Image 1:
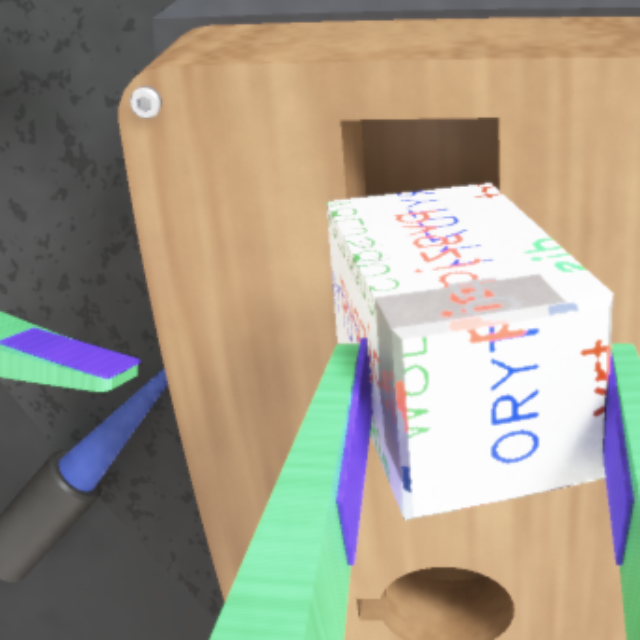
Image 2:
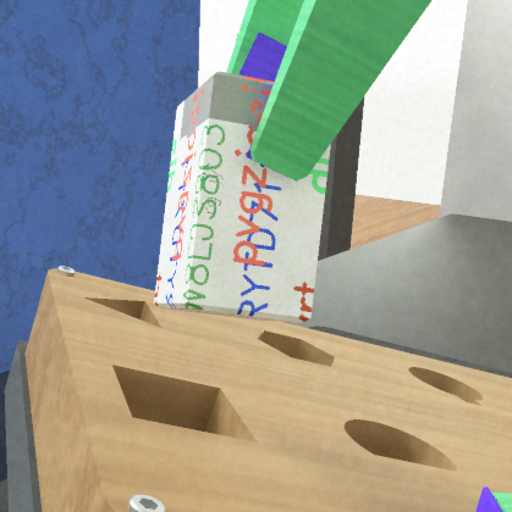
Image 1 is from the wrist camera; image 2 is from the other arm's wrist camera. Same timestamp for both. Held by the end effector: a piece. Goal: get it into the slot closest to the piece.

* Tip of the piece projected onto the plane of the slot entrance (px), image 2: [195, 405]
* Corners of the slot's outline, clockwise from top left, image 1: [340, 120], [499, 117], [500, 258], [351, 260]
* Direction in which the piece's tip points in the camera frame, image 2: [-0.12, 0.99, -0.02]
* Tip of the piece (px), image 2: [227, 314]
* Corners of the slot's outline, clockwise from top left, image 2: [111, 364], [220, 388], [257, 442], [132, 417]
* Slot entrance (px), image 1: [422, 191]
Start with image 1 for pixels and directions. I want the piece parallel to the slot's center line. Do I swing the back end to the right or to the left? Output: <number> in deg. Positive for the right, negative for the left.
-17
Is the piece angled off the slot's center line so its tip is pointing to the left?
Yes
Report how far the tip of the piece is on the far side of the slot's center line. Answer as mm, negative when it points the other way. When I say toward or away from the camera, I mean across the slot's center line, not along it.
+3
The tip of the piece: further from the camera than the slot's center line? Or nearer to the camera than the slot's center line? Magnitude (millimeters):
3 mm further
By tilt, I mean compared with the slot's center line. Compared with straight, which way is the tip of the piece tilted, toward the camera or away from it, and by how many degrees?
Away from the camera, 9°
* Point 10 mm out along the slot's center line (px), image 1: [418, 219]
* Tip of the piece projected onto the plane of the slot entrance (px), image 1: [420, 209]
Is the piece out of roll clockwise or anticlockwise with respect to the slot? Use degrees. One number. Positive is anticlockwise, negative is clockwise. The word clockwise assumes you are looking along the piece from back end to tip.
-1
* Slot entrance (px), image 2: [180, 401]
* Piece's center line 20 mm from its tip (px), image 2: [239, 209]
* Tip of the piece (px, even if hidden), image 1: [412, 268]
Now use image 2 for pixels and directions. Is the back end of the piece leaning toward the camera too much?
No
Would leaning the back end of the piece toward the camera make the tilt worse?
No
